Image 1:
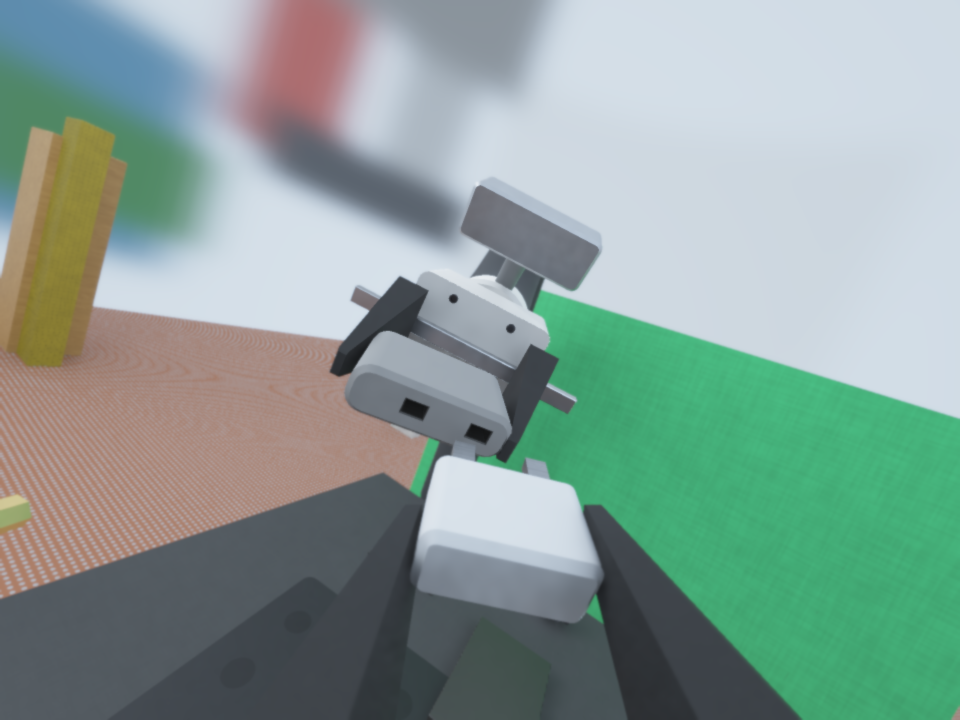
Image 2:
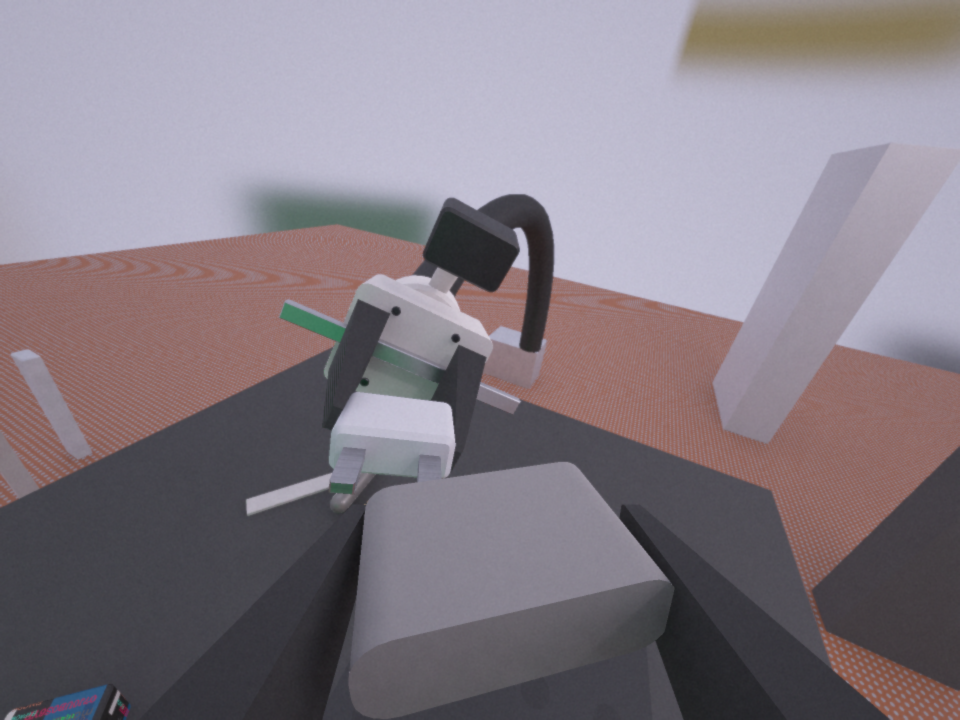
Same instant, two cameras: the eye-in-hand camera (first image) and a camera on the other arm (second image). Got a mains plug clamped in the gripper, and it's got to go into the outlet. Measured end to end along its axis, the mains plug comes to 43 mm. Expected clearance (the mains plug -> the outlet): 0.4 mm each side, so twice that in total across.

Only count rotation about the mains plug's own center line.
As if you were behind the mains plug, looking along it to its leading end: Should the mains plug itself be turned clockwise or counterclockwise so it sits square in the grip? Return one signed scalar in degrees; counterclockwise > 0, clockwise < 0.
16
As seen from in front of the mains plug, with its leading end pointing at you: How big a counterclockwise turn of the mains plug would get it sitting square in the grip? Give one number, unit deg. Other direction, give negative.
-16
